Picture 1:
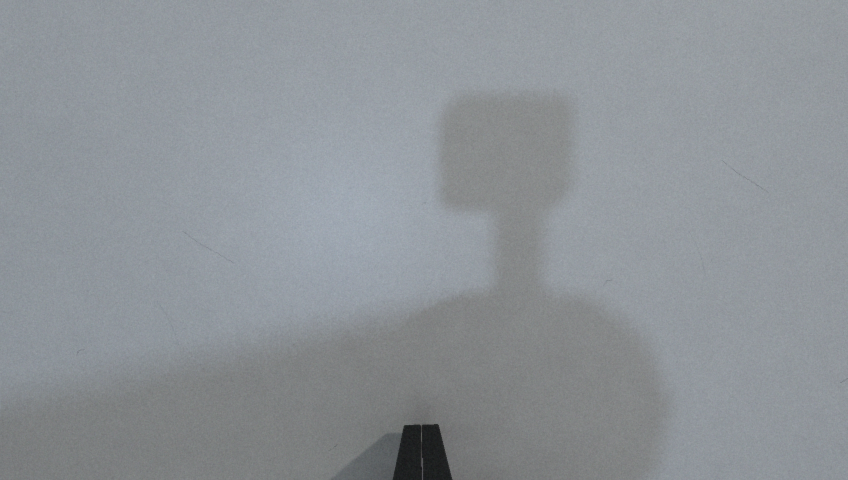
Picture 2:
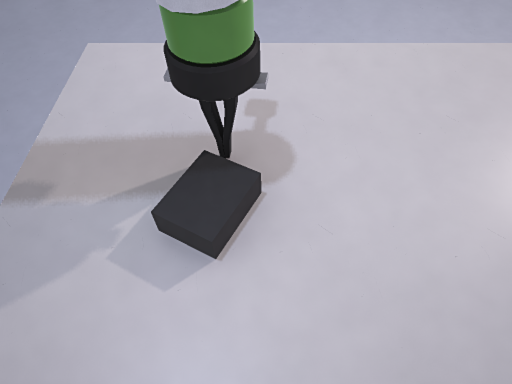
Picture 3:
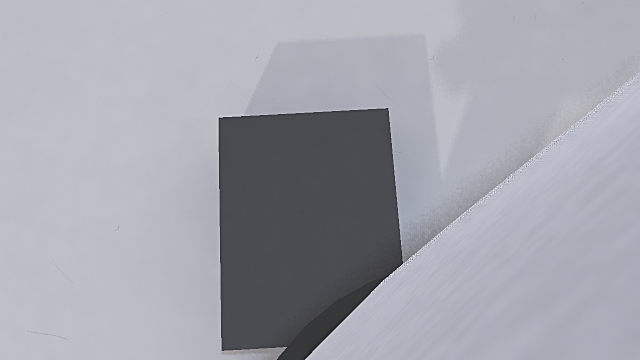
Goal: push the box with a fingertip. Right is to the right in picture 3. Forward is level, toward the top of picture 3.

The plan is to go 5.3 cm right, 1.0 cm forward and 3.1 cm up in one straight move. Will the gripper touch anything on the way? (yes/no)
no
